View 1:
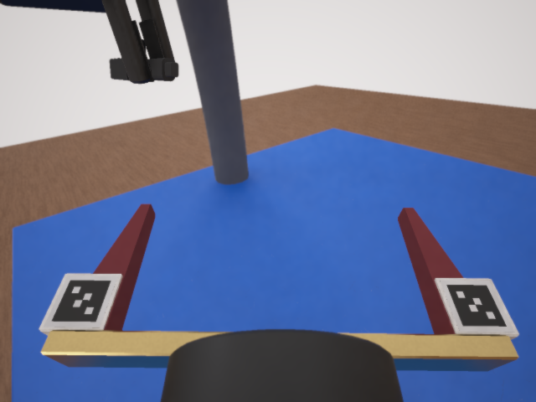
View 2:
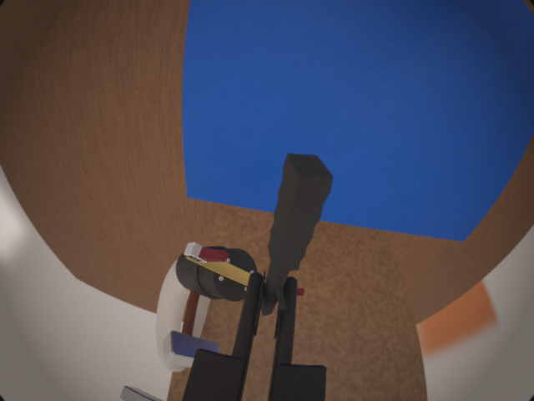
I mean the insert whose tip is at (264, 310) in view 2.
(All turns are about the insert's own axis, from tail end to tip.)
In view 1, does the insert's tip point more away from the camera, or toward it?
toward
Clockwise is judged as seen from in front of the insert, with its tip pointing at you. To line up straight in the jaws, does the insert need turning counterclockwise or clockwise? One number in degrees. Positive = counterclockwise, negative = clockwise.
+17
